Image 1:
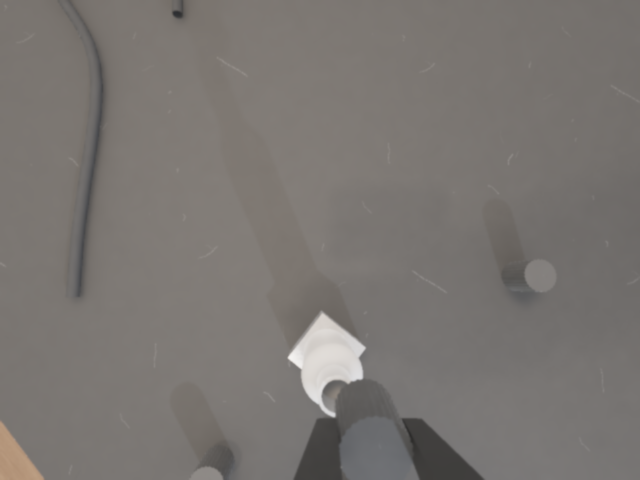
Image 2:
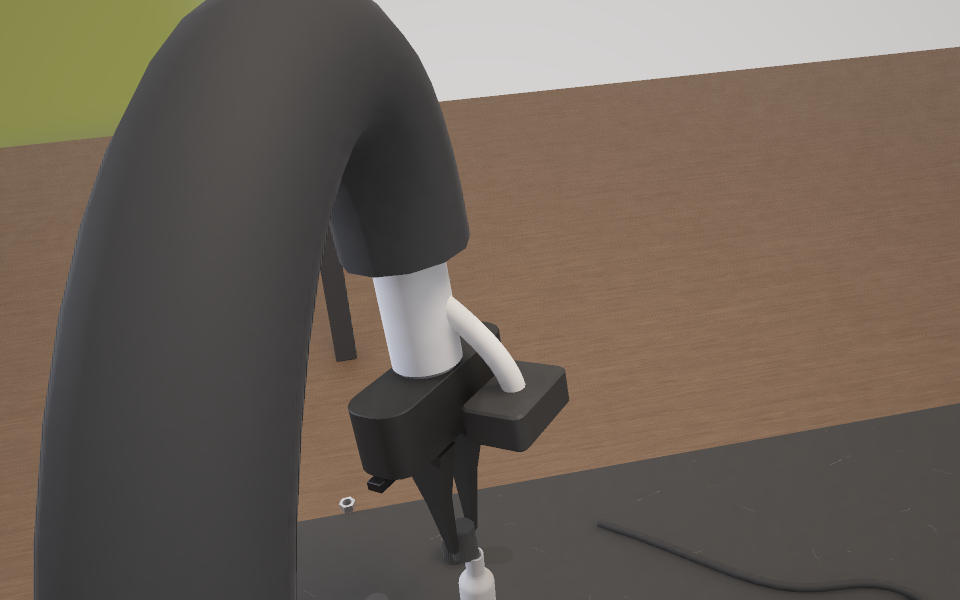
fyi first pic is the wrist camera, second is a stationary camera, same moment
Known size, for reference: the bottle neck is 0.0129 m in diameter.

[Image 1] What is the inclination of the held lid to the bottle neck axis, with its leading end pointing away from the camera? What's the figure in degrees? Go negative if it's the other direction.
-6
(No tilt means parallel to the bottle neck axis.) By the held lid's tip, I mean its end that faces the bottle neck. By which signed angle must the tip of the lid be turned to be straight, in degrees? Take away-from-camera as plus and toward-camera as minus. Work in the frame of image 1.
+6°
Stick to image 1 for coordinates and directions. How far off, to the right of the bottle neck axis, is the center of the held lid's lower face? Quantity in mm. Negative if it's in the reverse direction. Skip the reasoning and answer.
7
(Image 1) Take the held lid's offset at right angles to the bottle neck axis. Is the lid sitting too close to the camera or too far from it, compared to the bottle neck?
Too far
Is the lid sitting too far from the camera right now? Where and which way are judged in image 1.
Yes
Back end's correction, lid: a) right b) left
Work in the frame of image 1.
a
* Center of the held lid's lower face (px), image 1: (363, 407)
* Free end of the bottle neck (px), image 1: (337, 396)
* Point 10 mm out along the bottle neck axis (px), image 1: (339, 407)
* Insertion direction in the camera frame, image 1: [-0.03, 0.13, 0.99]
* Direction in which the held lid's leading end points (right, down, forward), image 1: [0.00, 0.01, 1.00]
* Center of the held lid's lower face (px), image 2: (465, 553)
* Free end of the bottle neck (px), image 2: (474, 553)
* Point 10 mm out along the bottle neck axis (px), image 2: (473, 542)
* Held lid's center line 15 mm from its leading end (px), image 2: (462, 535)
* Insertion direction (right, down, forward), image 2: [0.06, 0.88, 0.46]
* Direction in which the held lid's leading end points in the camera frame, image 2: [0.15, 0.91, 0.38]
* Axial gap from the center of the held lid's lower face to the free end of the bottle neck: 7 mm
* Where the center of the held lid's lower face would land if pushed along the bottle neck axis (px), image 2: (466, 560)
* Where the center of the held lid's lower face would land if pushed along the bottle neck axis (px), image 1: (360, 400)
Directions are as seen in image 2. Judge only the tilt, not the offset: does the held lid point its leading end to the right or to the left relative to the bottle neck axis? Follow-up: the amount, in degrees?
Right, 5 degrees
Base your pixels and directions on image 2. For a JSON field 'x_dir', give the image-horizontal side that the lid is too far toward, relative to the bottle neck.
left
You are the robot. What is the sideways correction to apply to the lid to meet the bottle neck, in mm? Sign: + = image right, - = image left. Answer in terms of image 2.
+6 mm
